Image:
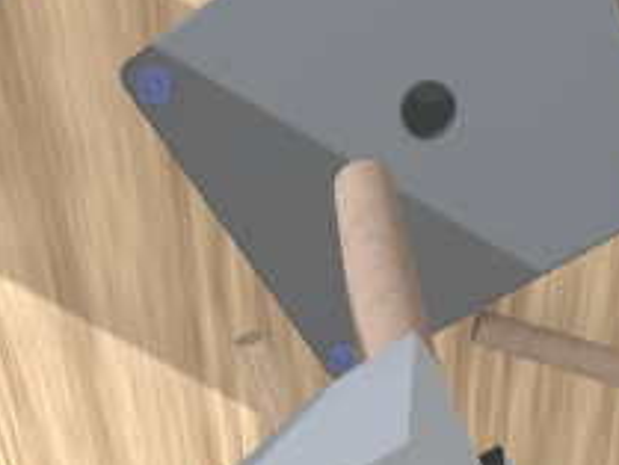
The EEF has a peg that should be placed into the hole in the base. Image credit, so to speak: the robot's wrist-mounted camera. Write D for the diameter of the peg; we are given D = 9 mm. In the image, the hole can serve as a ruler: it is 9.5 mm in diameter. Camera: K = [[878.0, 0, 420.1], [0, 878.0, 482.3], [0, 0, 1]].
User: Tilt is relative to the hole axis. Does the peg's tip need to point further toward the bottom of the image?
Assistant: Yes

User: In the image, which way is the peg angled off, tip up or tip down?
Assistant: Tip up

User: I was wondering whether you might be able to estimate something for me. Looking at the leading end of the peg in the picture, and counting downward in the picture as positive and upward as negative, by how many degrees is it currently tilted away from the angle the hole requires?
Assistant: -11°

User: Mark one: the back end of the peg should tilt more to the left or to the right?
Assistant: left

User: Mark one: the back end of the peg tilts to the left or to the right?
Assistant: right

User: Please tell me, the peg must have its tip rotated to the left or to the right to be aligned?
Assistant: To the right.

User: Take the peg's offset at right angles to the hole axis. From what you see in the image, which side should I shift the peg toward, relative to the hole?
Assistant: The right

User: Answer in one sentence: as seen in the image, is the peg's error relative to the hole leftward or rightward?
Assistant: Its error is leftward.

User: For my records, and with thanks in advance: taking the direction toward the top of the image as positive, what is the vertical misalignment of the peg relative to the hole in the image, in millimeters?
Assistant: -4.4 mm

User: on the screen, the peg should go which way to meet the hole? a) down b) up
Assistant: b

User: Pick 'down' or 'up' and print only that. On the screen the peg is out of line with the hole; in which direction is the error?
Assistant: down
